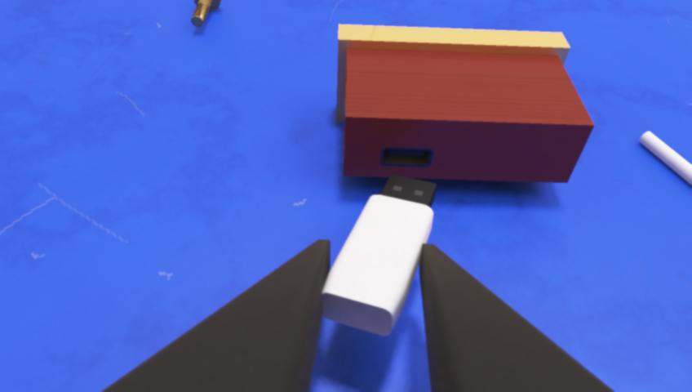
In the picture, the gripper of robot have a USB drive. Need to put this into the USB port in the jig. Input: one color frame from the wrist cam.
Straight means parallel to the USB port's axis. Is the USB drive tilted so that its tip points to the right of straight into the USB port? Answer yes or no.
yes
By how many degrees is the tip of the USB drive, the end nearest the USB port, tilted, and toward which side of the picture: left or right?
17° to the right
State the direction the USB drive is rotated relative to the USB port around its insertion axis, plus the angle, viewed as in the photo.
counterclockwise, 3°
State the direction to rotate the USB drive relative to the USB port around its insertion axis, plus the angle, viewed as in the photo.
clockwise, 3°
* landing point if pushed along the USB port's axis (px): [409, 151]
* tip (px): [412, 185]
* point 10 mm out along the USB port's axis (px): [409, 182]
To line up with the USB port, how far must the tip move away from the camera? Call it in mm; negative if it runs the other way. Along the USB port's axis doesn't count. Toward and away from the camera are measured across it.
1.9
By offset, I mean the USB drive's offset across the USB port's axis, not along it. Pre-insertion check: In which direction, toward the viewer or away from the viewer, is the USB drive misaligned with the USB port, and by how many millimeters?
Toward the viewer, 1.9 mm
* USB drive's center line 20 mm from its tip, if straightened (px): [419, 247]
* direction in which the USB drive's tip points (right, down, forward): [0.34, -0.55, 0.76]
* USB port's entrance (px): [406, 157]
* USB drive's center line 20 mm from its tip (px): [391, 233]
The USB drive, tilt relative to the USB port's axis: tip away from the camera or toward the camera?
away
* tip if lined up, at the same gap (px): [410, 191]
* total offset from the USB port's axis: 2.1 mm
